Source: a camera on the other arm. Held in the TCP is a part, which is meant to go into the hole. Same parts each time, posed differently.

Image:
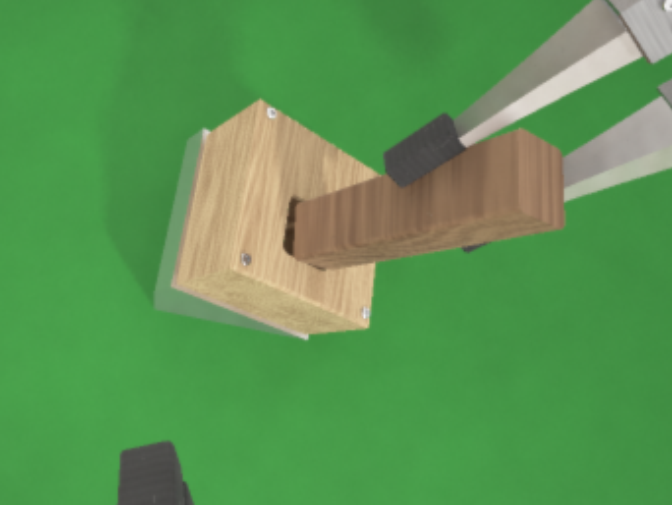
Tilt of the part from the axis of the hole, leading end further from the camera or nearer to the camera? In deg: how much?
1° further
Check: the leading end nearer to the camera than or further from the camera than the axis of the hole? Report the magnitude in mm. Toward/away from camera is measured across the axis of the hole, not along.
3 mm nearer
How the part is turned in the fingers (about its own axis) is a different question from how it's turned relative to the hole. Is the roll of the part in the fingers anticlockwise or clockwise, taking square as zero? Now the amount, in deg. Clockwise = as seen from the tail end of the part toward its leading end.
22° anticlockwise
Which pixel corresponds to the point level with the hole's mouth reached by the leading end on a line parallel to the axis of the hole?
(306, 240)

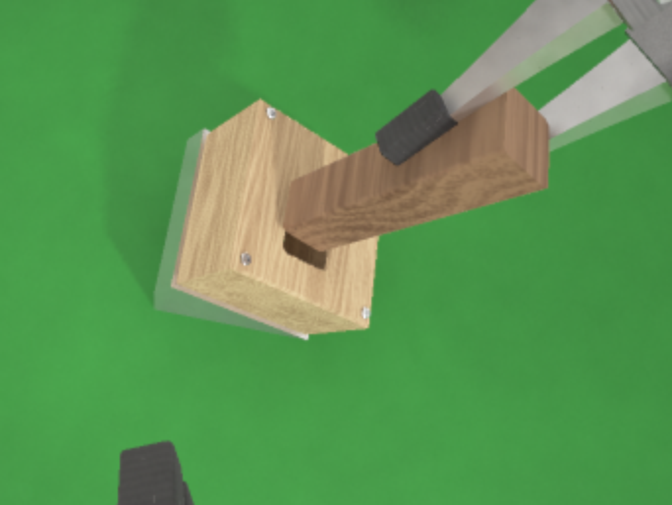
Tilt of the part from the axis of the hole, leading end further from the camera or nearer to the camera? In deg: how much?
2° nearer
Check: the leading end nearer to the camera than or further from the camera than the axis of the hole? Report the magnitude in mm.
1 mm nearer
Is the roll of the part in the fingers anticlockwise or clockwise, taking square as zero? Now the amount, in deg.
0°
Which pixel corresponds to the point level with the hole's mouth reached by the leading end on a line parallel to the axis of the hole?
(302, 217)
